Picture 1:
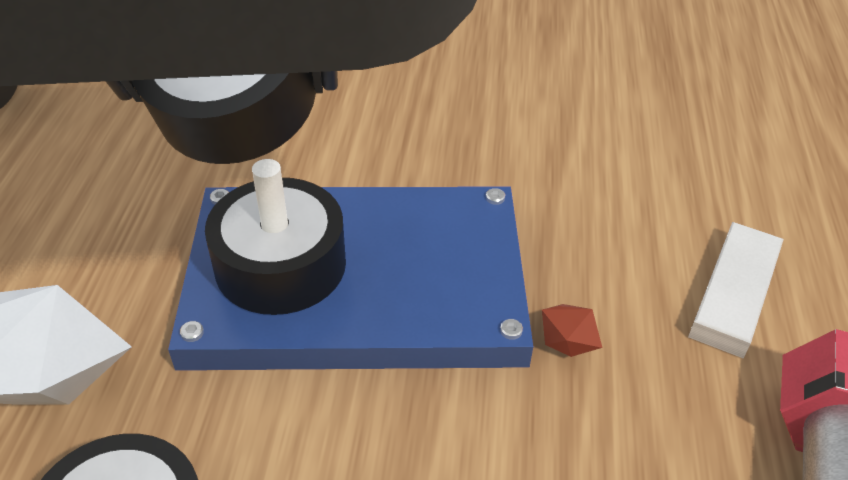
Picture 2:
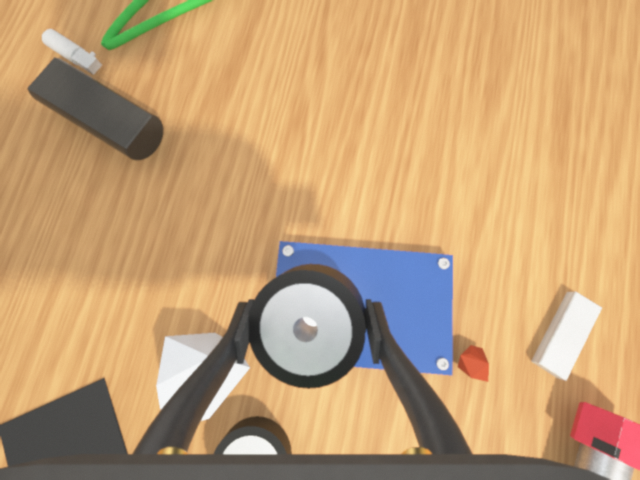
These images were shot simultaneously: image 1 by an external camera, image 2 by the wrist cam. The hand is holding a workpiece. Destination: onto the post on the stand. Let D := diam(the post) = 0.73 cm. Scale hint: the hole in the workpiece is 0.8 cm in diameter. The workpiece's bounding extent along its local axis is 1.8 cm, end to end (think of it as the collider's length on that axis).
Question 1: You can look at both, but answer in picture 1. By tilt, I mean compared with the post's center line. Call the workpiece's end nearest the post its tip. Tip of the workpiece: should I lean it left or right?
Left.
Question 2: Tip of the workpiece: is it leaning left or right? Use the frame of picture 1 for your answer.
Right.
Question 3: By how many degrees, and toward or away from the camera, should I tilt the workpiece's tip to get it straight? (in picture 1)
13.4 degrees, toward the camera.
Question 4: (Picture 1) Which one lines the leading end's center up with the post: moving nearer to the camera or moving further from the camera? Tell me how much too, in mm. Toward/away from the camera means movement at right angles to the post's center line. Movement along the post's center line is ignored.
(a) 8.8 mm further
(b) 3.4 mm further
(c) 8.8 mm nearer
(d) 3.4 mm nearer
b
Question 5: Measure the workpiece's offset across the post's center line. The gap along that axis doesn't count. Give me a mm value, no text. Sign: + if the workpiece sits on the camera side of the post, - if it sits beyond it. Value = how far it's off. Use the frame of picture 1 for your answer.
3.4
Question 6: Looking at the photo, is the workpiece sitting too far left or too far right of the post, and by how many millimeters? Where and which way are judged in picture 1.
Too far left, 4.3 mm
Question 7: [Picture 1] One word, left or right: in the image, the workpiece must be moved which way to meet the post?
right
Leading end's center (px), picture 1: [237, 98]
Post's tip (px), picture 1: [266, 168]
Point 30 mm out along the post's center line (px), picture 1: [251, 71]
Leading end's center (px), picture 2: [313, 315]
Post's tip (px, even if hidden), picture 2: [323, 305]
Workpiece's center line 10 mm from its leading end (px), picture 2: [309, 322]
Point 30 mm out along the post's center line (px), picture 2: [324, 303]
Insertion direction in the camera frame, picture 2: [0.00, 0.20, 0.98]
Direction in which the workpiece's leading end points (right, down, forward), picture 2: [0.13, -0.05, 0.99]
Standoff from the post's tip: 25.3 mm
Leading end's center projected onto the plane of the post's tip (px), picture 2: [314, 314]
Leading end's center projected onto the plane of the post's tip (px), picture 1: [250, 179]
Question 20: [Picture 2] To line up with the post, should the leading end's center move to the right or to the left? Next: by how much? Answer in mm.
3.8 mm right
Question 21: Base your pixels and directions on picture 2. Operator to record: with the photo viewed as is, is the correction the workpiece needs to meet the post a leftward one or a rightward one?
Rightward
